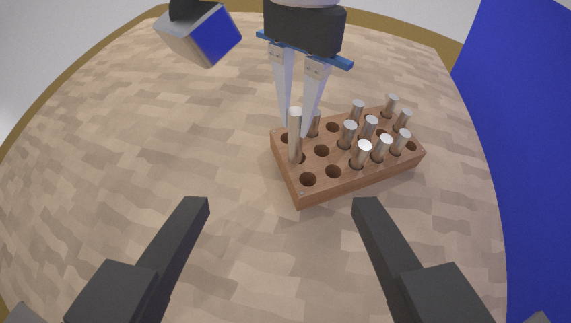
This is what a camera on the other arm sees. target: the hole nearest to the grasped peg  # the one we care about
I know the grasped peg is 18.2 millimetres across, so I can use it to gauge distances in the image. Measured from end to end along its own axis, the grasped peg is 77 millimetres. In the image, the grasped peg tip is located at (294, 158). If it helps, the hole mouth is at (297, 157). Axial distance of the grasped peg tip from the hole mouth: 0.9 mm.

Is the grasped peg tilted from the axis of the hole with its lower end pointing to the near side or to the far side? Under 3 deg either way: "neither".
near side
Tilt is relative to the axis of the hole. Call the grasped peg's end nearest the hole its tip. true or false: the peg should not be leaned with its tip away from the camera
false
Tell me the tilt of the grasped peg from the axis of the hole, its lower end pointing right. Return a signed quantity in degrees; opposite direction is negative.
+3
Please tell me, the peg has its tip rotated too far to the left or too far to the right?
Too far to the right.
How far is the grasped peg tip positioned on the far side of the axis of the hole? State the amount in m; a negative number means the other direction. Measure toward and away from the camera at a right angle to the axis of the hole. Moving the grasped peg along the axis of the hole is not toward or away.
-0.0036
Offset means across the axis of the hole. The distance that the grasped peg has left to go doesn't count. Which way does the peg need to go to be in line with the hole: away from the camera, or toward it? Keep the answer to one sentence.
It needs to go away from the camera.
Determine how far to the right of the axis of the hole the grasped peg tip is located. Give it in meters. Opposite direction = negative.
-0.0032
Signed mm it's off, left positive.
3.2 mm
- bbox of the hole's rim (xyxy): [289, 150, 305, 164]
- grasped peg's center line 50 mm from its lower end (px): (295, 130)
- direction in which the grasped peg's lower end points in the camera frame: [0.02, 0.64, 0.77]
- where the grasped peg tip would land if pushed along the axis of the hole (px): (294, 159)
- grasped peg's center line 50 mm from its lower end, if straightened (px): (297, 132)
